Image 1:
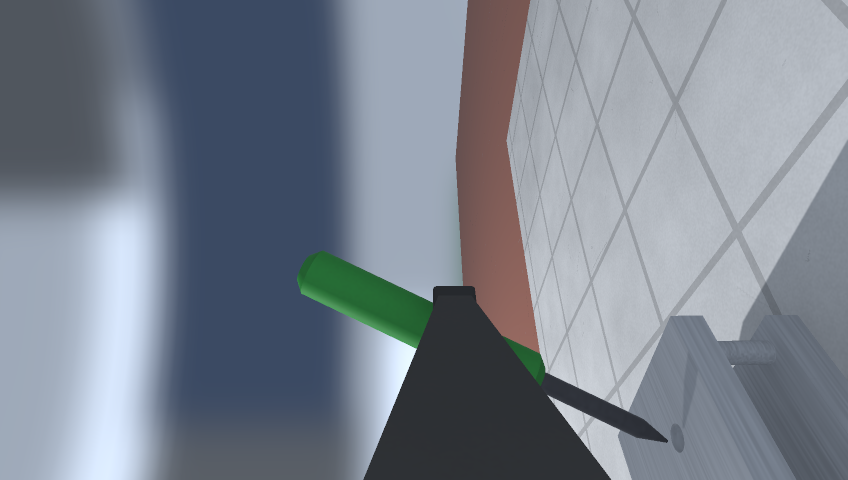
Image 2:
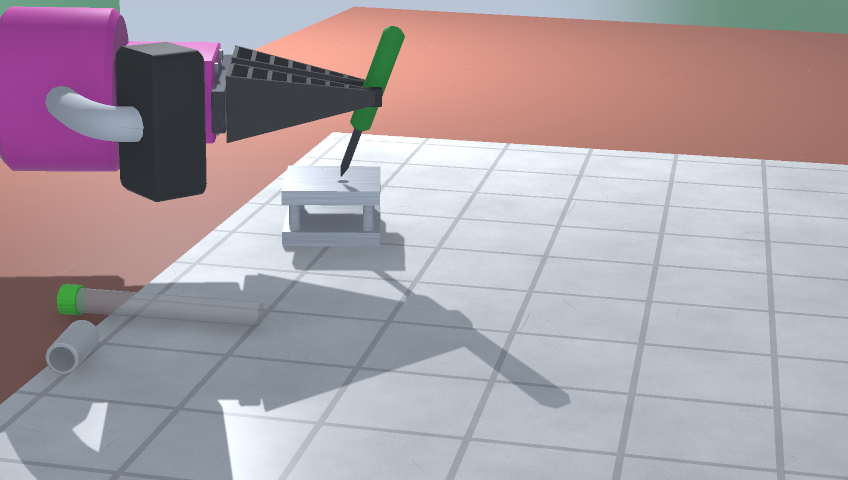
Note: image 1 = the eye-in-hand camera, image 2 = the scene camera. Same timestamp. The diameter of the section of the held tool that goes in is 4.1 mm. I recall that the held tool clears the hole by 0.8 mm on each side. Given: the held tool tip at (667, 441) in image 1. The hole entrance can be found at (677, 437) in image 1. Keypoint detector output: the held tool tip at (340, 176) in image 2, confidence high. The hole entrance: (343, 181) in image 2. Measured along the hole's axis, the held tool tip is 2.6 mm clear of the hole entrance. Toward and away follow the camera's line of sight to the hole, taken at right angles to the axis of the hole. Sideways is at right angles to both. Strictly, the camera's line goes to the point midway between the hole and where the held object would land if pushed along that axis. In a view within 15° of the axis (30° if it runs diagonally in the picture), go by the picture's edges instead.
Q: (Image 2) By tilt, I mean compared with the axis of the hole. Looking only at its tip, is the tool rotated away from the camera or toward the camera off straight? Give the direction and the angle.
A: Away from the camera, 19°
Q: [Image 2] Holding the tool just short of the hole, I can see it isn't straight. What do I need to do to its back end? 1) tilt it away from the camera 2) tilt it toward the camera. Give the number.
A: 1
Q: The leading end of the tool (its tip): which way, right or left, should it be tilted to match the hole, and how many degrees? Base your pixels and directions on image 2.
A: Right, 17°
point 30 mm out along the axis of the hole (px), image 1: (531, 439)
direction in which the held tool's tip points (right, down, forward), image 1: [0.90, 0.43, -0.03]
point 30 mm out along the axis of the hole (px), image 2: (343, 119)
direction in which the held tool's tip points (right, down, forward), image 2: [-0.33, 0.77, 0.55]
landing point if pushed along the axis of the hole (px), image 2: (340, 181)
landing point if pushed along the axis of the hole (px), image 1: (680, 441)
